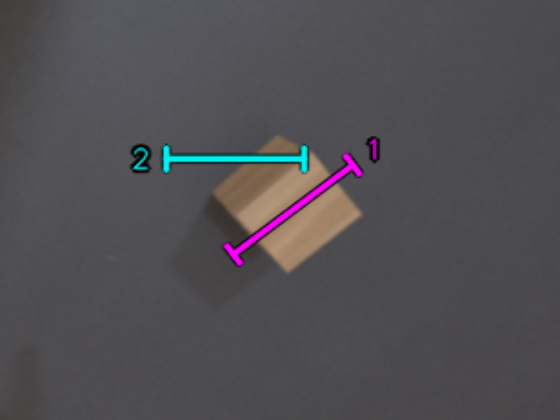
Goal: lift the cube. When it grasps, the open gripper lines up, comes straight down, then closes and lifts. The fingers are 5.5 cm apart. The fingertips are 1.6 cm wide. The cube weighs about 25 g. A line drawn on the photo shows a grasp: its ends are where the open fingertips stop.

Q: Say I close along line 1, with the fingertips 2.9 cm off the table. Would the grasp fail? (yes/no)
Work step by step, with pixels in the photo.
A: Open fingertips: (233, 254) and (352, 165)
Way in: clear.
The fingers overlap it by 0.5 cm from their tips.
Width at the pads: 3.4 cm
Once gripped, the pads press on it head-on.
Weight: about 25 g
Center of mass: (282, 202), 0.1 cm horizontally from the middle of where it's gripped
The pads can hold that.
Answer: no
